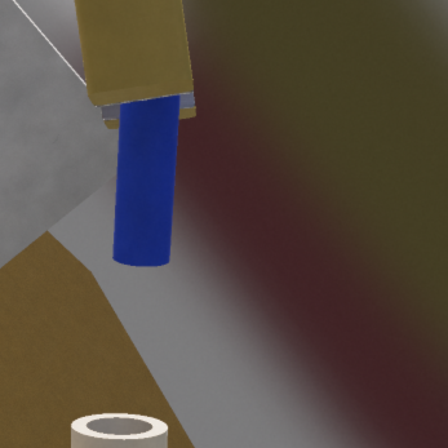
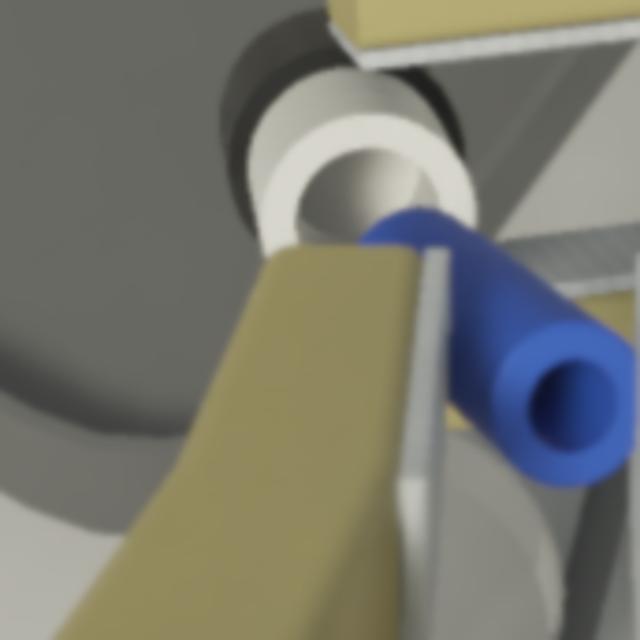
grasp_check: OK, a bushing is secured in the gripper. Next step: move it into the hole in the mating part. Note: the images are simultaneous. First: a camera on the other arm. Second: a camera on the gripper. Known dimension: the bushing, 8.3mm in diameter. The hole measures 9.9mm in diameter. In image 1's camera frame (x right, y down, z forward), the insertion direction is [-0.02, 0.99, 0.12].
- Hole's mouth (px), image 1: (119, 425)
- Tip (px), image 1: (141, 259)
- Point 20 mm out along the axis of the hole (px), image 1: (122, 292)
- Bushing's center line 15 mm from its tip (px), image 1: (147, 156)
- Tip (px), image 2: (417, 275)
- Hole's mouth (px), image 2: (368, 220)
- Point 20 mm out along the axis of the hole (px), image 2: (396, 297)
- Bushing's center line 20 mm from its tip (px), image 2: (509, 353)
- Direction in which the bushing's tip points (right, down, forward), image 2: [-0.31, -0.03, 0.95]
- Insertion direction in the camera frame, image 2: [-0.16, -0.07, 0.98]
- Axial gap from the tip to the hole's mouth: 25 mm
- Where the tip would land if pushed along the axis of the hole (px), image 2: (379, 181)
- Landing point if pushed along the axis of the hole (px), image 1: (136, 427)
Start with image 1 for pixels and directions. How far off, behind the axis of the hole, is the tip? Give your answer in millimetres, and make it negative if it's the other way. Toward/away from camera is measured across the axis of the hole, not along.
-1
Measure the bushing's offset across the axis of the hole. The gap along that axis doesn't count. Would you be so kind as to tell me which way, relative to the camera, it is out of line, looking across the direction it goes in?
Toward the camera
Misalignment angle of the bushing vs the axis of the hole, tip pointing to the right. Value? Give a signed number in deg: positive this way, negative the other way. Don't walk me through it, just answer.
-2
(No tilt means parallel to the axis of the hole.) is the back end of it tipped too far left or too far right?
right
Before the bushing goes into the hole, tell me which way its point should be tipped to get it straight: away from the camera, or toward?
Toward
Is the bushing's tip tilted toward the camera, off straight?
No.
